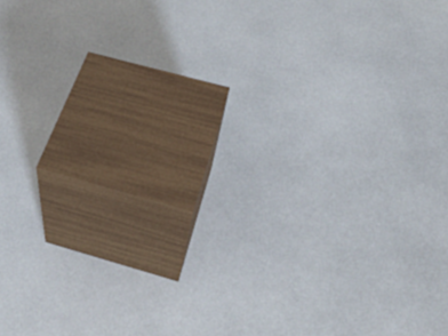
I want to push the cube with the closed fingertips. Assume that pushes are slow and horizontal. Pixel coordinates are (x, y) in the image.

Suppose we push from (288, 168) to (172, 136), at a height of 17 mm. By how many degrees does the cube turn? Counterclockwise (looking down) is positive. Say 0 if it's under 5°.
18
